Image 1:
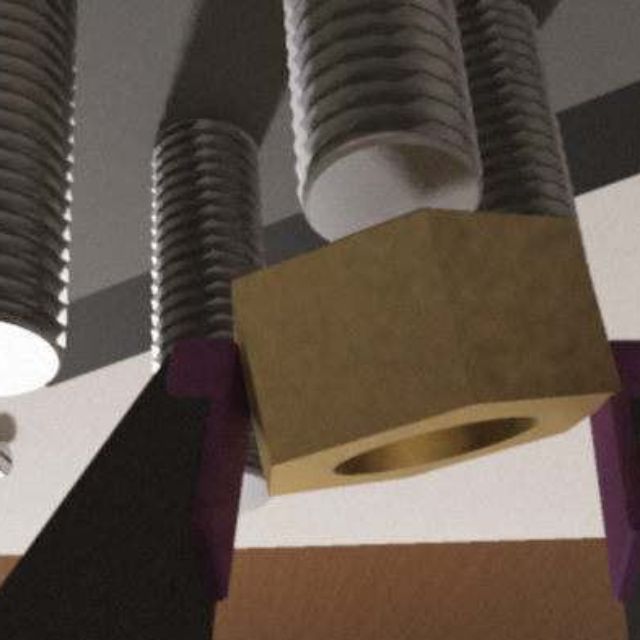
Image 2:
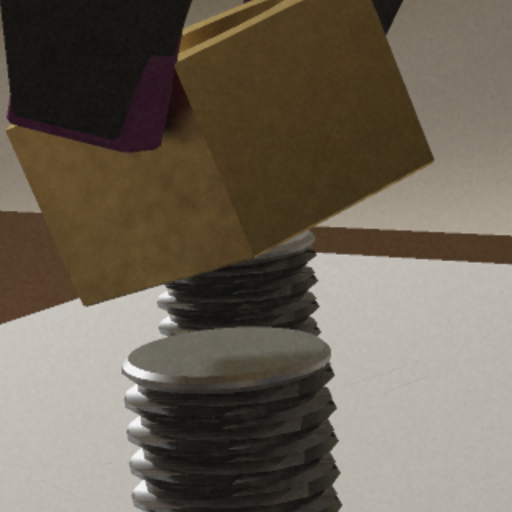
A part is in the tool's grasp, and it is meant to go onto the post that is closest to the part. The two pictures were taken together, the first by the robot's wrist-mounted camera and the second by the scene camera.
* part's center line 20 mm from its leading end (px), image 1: (435, 444)
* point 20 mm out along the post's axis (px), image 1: (410, 336)
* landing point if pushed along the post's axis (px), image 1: (383, 182)
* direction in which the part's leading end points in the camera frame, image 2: [0.42, 0.88, 0.21]
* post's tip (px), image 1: (393, 202)
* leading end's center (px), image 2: (255, 218)
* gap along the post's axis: 14.7 mm
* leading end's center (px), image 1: (394, 280)
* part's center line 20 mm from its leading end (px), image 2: (183, 46)
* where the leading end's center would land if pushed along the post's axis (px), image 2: (263, 349)
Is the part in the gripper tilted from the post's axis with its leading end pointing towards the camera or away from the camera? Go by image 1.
towards
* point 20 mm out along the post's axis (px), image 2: (213, 171)
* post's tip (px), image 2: (225, 350)
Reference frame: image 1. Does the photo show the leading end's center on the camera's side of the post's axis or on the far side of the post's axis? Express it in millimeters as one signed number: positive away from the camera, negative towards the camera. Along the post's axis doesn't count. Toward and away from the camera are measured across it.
-4.1
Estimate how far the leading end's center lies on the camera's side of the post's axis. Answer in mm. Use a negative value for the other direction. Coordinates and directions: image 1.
4.1
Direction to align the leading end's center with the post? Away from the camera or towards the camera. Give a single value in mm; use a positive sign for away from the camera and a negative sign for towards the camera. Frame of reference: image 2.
0.7
